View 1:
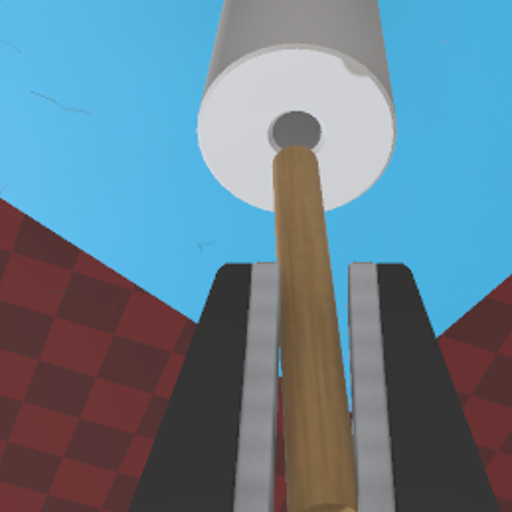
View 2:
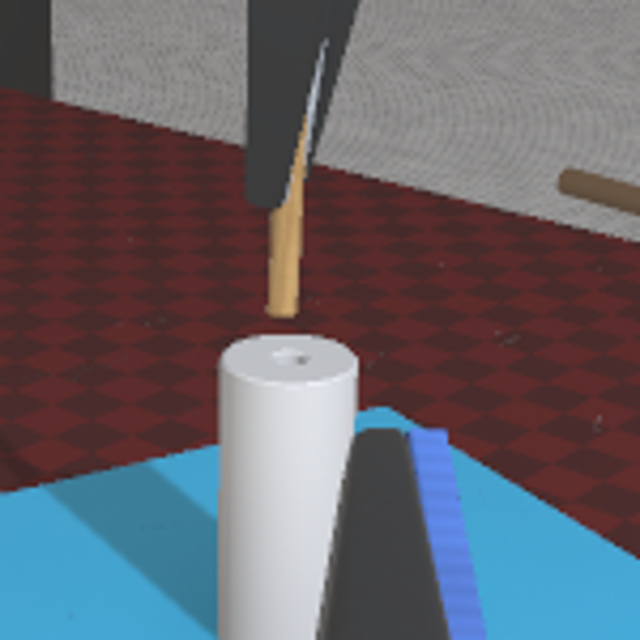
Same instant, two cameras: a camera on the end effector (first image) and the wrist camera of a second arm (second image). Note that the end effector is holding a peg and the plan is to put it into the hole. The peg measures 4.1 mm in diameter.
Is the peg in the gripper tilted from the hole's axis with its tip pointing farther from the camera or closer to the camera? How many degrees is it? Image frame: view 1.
0 degrees
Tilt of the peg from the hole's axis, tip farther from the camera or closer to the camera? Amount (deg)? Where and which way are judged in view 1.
0 degrees
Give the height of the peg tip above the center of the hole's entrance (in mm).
7 mm
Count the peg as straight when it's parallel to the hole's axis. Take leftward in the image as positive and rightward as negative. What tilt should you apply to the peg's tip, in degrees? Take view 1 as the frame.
-4°
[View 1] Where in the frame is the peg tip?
(295, 165)
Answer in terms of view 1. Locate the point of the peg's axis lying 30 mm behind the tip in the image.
(321, 475)
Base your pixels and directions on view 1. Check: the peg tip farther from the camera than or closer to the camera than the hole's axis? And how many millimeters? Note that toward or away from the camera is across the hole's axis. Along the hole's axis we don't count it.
closer, 1 mm
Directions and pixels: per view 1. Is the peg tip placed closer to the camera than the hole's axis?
yes
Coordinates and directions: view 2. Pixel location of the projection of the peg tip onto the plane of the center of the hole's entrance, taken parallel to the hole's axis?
(280, 356)
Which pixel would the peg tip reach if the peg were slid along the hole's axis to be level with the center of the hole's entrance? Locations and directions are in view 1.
(296, 123)
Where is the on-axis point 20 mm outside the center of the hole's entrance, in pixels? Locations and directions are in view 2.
(293, 222)
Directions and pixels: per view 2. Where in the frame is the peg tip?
(282, 312)
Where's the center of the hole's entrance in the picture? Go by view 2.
(289, 357)
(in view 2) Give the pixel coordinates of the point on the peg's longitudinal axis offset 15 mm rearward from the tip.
(287, 207)
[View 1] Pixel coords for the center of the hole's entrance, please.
(296, 134)
